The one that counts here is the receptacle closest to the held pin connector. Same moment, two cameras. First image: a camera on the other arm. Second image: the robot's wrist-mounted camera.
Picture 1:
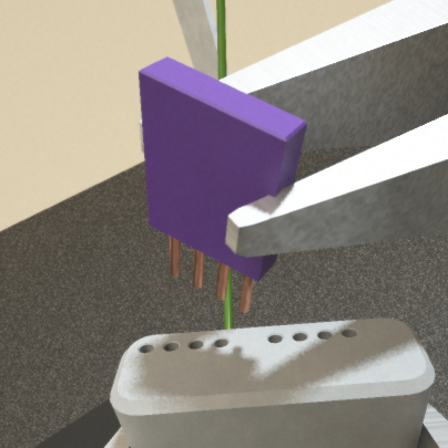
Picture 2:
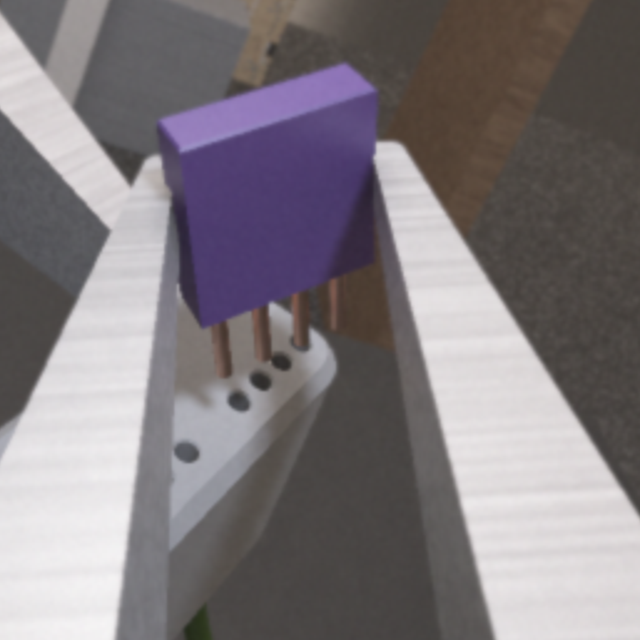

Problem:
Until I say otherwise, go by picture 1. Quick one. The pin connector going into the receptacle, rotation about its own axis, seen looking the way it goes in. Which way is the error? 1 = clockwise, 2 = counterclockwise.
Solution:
1

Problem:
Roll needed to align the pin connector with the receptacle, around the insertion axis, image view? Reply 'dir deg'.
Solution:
ccw 30

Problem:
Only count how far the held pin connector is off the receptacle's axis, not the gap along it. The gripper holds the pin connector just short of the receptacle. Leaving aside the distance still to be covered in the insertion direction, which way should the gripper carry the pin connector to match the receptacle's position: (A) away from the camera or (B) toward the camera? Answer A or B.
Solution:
B

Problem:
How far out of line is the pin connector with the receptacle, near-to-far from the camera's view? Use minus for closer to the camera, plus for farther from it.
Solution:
+1.0 mm

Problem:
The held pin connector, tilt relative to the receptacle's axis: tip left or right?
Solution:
left

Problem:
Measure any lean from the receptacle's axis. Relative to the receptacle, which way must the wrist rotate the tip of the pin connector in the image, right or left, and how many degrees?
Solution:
Right, 9 degrees

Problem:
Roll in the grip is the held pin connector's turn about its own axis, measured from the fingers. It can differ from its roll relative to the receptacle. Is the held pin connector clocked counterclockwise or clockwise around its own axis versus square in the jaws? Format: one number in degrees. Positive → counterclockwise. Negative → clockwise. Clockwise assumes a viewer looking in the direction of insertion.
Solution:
+25

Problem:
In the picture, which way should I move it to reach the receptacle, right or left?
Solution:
left

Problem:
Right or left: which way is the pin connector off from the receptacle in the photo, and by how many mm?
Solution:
Right, 7.1 mm

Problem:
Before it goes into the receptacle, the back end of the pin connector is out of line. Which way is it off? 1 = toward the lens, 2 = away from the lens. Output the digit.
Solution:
1
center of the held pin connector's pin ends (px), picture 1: [209, 290]
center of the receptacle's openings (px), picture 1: [183, 344]
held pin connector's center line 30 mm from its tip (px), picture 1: [221, 129]
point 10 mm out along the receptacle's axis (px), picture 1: [173, 302]
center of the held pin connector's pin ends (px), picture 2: [283, 348]
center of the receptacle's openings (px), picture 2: [271, 370]
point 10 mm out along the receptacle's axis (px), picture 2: [294, 314]
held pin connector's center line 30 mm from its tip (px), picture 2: [270, 139]
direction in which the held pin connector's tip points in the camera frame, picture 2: [0.04, 0.81, 0.58]
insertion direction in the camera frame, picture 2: [-0.29, 0.80, 0.53]
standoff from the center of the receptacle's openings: 10.5 mm
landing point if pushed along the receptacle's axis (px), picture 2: [258, 408]
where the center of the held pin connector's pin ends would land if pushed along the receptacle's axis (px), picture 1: [217, 335]

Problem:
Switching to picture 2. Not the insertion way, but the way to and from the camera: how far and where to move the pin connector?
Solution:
7.1 mm farther from the camera
